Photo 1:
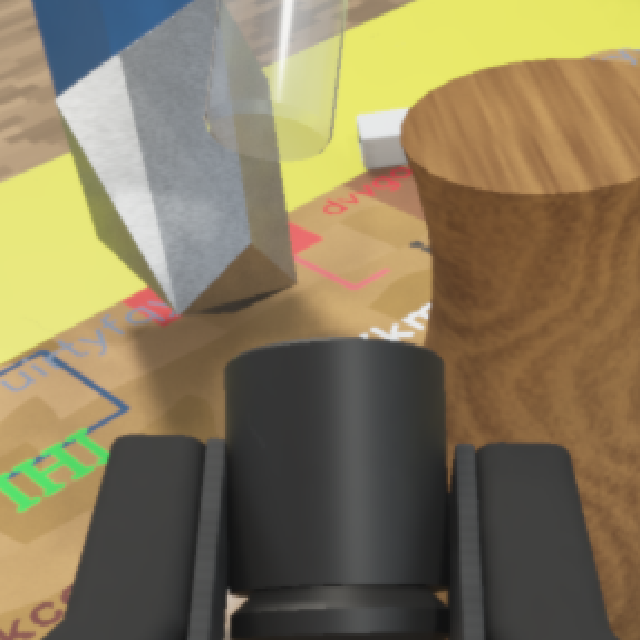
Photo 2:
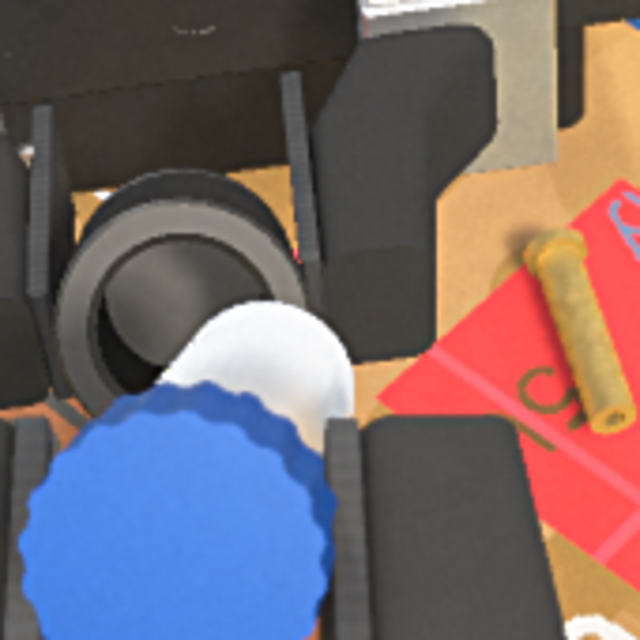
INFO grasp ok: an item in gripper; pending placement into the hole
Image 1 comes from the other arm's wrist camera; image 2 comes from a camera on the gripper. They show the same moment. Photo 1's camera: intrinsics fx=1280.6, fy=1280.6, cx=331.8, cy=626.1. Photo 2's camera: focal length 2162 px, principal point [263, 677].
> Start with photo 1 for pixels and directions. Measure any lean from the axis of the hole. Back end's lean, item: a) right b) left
a
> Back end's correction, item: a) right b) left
b
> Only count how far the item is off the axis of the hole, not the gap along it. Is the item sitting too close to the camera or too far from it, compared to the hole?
Too far
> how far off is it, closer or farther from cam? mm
farther, 1.2 mm
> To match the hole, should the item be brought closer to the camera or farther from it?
Closer
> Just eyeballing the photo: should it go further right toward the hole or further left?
It should go further right.
